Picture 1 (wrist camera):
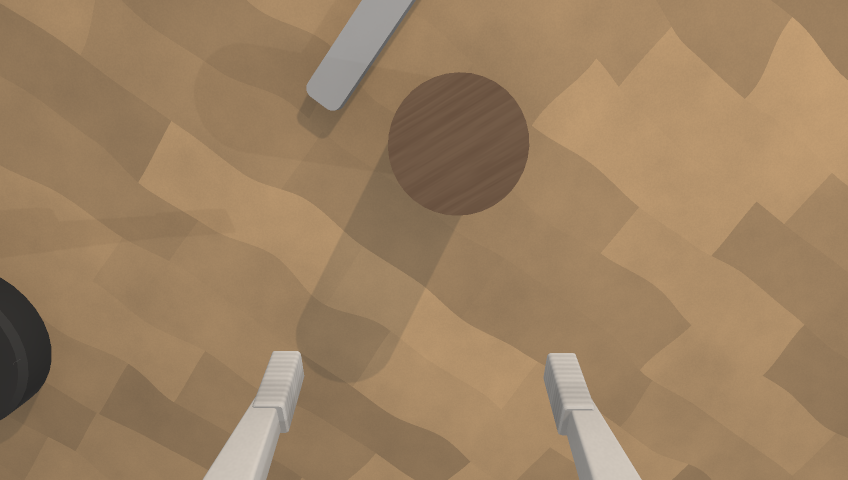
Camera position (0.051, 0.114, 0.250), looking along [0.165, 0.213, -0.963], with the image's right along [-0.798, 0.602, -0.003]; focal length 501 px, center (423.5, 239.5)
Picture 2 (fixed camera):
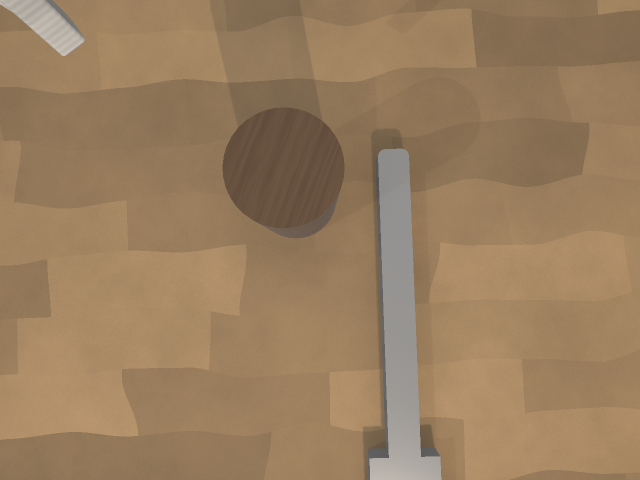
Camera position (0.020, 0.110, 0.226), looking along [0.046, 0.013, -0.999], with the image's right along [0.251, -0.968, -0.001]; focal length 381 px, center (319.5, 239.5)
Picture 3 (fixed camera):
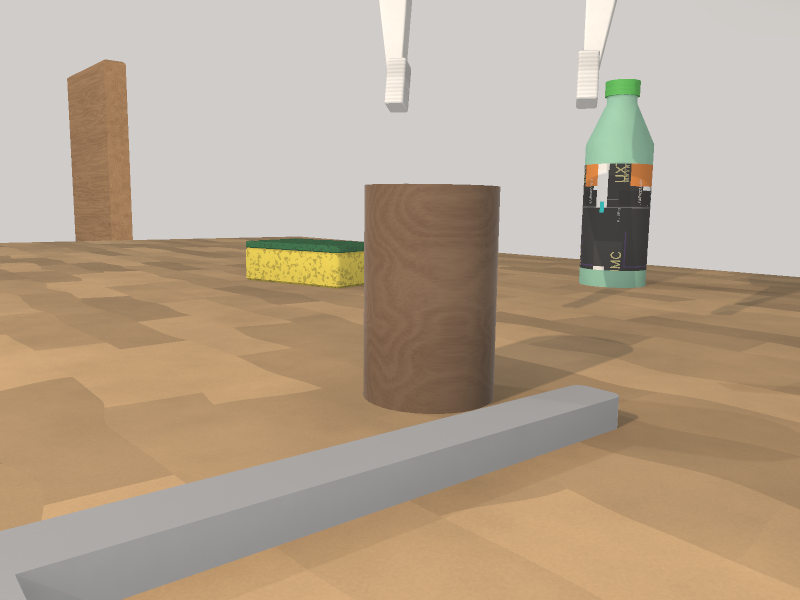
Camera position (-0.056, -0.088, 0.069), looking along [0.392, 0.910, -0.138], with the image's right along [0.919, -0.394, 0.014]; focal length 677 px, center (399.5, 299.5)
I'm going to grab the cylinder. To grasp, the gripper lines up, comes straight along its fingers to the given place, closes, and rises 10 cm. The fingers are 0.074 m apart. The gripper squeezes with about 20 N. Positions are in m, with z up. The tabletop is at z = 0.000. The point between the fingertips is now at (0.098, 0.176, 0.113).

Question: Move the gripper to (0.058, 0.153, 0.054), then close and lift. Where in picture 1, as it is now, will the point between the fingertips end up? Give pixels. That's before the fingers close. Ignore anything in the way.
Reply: (470, 193)

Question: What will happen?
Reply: It slips out as the fingers close.

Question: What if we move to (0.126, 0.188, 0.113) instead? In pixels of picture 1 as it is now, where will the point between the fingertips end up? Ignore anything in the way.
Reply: (377, 437)

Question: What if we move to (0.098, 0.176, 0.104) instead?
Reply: (423, 350)

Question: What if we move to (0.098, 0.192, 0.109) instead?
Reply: (454, 394)
